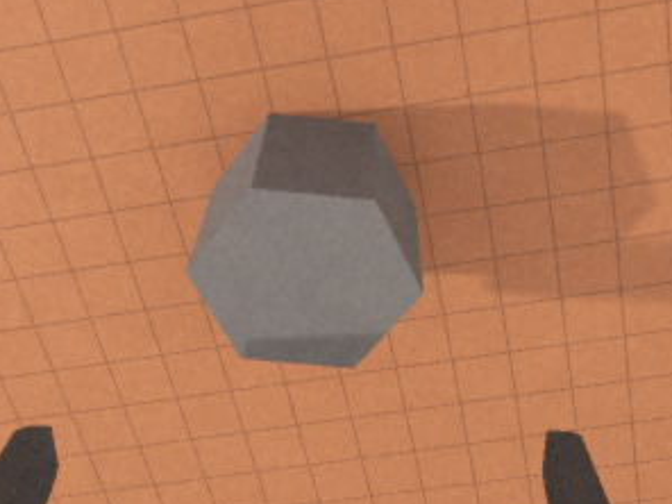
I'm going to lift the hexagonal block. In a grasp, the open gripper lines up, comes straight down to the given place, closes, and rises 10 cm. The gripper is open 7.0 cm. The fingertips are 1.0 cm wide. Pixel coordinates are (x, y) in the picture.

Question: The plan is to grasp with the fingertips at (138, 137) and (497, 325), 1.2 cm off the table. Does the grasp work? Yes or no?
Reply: Yes
